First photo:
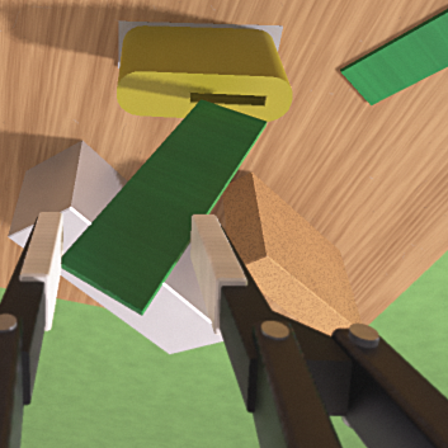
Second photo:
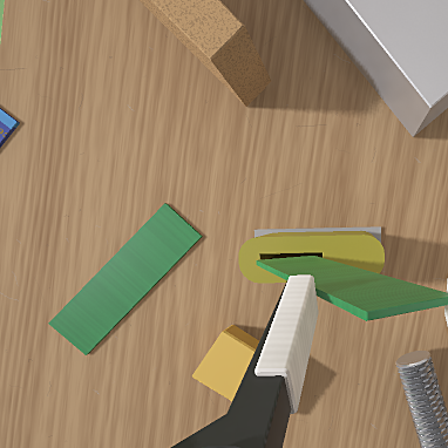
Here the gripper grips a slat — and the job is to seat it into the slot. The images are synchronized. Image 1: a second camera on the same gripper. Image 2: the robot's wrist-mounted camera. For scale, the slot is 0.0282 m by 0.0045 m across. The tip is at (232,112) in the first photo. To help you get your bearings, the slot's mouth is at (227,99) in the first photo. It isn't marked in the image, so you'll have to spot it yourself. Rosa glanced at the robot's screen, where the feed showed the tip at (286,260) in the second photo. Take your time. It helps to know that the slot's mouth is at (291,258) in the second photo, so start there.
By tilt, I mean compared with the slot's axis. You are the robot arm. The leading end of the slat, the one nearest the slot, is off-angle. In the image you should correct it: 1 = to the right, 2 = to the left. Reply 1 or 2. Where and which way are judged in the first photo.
2
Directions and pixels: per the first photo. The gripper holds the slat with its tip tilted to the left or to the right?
The tip is tilted to the right.
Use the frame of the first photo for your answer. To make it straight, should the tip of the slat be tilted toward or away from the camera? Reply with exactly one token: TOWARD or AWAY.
TOWARD
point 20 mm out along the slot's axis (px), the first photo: (233,131)
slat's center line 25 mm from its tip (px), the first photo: (205,147)
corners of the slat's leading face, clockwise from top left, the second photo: (256,260), (313,255), (313,260), (256,265)
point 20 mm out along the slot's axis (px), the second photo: (284,264)
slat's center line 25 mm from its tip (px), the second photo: (307,267)
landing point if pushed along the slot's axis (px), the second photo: (288,257)
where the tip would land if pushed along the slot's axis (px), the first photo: (230,100)
